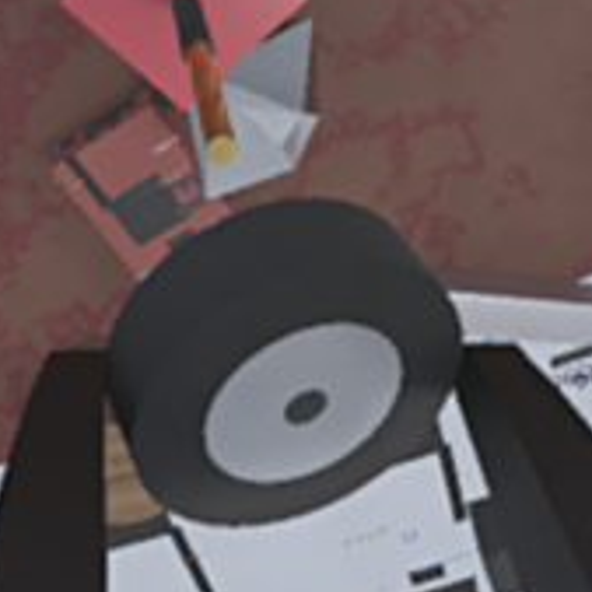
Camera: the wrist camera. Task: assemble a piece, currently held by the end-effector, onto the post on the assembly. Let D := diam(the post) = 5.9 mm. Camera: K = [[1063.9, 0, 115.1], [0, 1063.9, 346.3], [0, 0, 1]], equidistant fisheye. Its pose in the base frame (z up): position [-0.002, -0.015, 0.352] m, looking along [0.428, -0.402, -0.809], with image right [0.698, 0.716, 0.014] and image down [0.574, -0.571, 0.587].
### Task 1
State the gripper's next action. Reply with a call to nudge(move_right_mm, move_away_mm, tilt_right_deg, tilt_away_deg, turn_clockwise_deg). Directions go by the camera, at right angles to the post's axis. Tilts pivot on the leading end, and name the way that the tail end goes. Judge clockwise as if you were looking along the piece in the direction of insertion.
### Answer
nudge(-0.1, -1.3, -13, -10, 0)
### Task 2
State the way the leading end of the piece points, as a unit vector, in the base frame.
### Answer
[-0.25, -0.12, -0.96]
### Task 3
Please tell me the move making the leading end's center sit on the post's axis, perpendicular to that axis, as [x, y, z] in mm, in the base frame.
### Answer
[-1.2, 0.5, 0.0]
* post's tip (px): (222, 151)
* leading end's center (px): (265, 337)
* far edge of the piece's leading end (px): (281, 442)
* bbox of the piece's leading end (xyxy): [101, 194, 415, 457]
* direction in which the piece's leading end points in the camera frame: [-0.28, -0.64, 0.72]
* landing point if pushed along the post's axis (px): (224, 157)
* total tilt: 16 degrees
